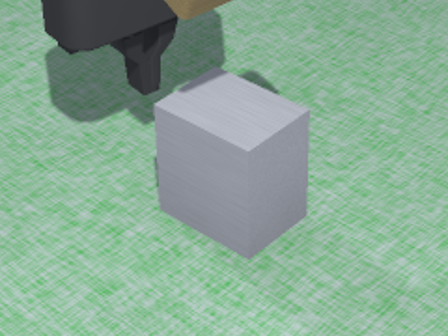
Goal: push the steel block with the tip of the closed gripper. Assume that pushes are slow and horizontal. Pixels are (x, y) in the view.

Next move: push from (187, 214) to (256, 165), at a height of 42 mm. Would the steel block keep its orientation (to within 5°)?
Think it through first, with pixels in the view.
In the view, it goes mostly right.
The center of mass is at (232, 161). Projected to the push's height, it's at (231, 148).
The push's line passes below the center of mass.
Pushing right, below the center of mass, turns it counterclockwise.
Answer: No
